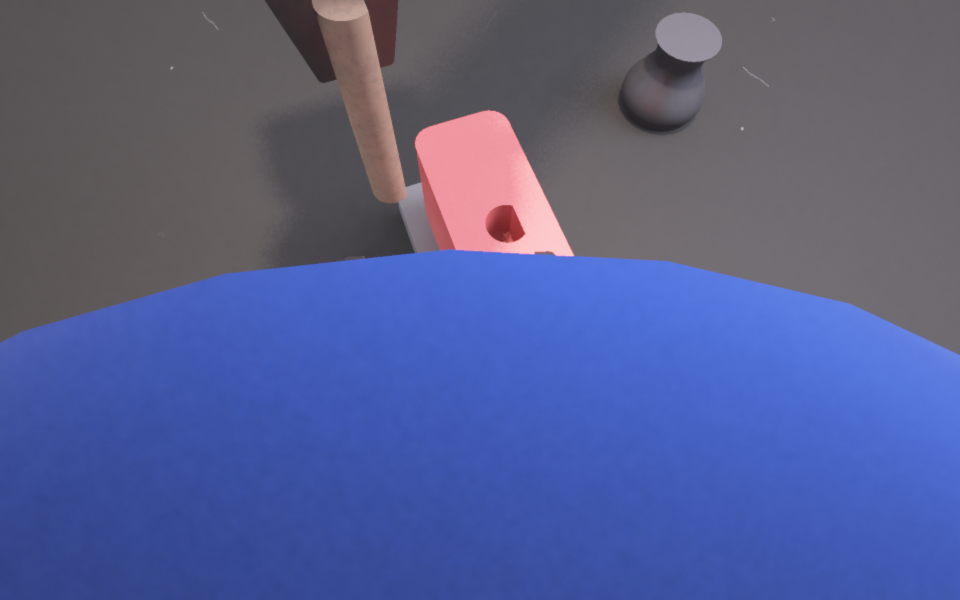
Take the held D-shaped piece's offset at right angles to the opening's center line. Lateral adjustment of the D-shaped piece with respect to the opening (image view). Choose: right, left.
Right
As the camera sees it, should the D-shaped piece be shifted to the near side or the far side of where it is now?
the near side
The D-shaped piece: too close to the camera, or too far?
Too far
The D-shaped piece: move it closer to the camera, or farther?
Closer
